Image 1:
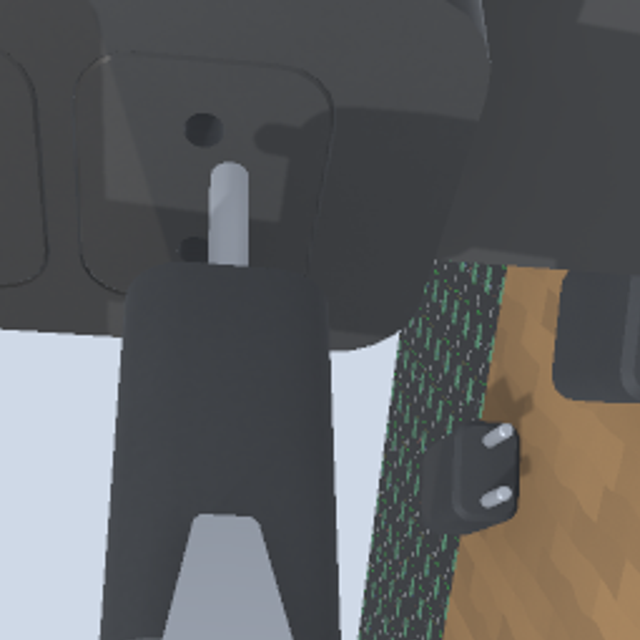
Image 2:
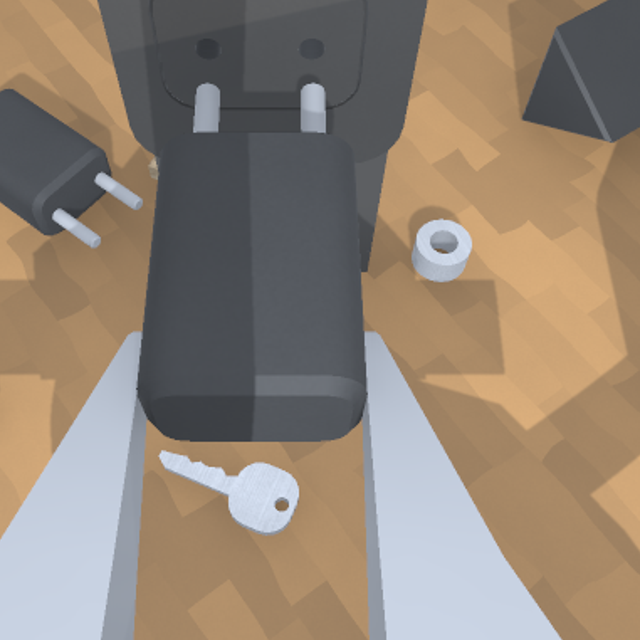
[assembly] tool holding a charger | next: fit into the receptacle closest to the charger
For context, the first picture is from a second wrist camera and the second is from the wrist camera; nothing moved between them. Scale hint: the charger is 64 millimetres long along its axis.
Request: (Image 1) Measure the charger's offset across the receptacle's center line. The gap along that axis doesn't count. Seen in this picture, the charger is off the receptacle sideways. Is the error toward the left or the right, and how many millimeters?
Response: Toward the right, 3 mm
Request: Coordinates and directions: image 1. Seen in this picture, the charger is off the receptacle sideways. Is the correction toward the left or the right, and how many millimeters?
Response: Toward the left, 3 mm
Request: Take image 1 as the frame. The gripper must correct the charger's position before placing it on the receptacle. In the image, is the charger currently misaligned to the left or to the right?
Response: To the right
